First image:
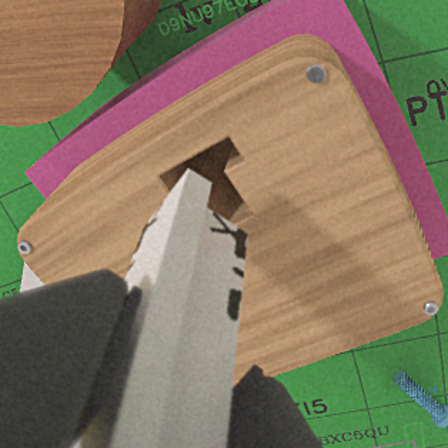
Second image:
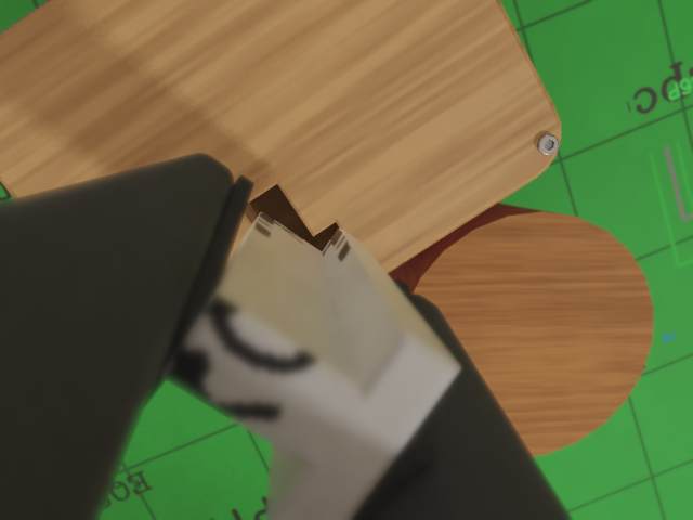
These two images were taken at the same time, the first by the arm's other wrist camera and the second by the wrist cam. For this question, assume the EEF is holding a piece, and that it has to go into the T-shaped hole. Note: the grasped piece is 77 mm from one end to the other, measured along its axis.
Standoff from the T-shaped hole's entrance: 16.2 mm
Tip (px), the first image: (202, 220)
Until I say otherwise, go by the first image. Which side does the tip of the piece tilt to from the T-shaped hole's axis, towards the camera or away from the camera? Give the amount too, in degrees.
6° towards
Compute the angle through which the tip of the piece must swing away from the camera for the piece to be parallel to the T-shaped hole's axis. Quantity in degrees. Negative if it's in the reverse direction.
6
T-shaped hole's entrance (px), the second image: (286, 236)
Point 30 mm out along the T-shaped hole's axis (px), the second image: (292, 278)
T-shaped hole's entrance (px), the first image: (215, 191)
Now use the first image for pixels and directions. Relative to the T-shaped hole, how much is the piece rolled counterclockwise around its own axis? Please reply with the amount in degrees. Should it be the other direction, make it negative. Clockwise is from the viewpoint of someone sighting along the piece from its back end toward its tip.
22
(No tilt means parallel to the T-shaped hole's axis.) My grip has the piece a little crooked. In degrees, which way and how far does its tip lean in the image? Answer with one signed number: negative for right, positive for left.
4°
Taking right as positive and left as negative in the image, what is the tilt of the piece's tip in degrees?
-4°
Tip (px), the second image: (292, 256)
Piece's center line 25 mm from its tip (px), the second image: (292, 281)
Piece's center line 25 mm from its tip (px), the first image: (185, 296)
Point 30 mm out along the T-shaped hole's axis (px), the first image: (194, 252)
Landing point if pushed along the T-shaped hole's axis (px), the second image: (289, 236)
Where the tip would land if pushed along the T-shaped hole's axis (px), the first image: (212, 190)
